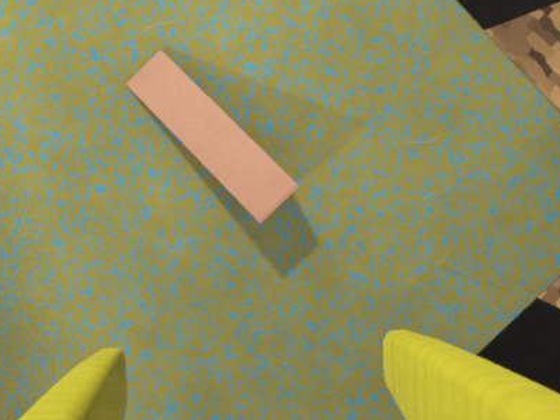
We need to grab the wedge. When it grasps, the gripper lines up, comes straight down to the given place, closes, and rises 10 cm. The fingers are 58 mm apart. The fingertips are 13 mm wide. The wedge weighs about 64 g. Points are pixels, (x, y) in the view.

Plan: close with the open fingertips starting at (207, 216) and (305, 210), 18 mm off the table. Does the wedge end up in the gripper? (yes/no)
no
